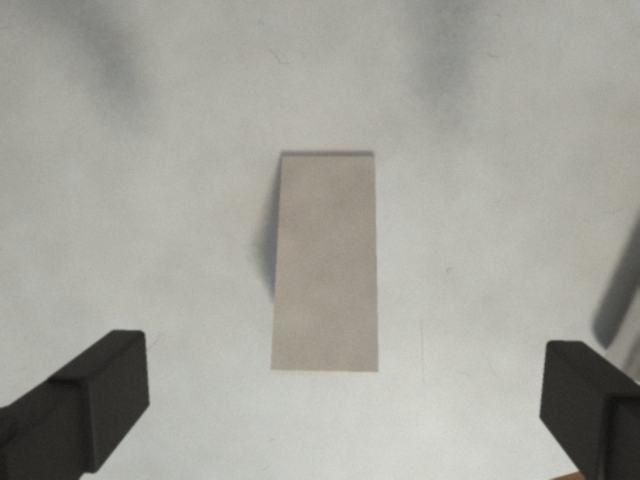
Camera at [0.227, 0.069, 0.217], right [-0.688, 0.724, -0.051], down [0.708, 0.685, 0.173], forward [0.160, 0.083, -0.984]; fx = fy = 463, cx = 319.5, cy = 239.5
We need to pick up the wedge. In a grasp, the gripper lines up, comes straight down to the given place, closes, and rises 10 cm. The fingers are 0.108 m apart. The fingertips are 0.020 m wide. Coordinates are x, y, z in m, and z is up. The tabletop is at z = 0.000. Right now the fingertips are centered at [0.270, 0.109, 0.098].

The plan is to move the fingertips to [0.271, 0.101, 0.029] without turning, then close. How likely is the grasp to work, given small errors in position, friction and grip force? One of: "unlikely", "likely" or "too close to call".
likely

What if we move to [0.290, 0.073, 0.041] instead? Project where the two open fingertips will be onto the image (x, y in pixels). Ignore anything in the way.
[109, 280] and [378, 285]

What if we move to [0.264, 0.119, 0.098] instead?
[188, 380] and [583, 392]

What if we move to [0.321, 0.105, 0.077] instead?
[71, 434] and [389, 445]

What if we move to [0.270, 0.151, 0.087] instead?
[266, 443] and [623, 456]

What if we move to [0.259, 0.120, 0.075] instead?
[223, 340] and [562, 349]

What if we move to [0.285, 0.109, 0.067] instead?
[158, 358] and [470, 367]
